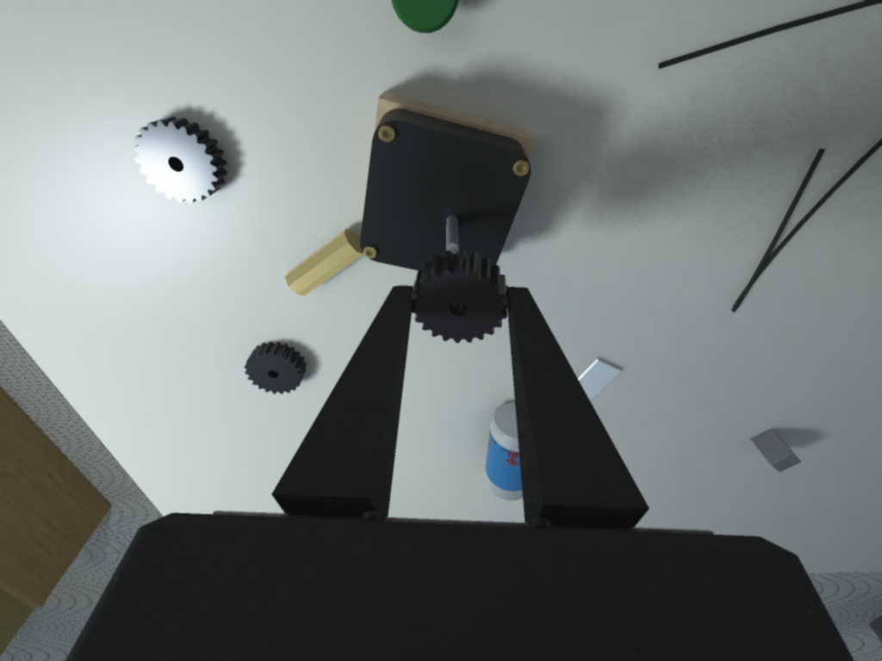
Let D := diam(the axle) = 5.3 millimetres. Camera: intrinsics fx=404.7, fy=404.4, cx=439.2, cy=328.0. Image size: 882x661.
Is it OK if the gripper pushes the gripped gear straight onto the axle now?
Not yet. Tilt the gripped gear's tail end 4 deg right and 3 deg toward the camera, pivoting on its leading end. Move the gripped gear 3.0 mm left and 11.5 mm toward the camera. Then slide it straight on.

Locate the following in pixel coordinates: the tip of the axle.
(452, 248)

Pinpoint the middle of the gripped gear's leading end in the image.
(460, 289)

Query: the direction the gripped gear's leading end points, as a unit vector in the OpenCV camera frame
[0.09, -0.69, 0.72]

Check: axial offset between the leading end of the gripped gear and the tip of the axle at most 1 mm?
No

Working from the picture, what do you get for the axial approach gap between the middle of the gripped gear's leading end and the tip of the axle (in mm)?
12.6 mm

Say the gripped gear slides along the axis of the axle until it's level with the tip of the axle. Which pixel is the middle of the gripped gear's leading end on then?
(459, 272)

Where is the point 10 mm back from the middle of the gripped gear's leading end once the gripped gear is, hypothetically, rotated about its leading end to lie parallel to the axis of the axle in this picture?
(461, 304)
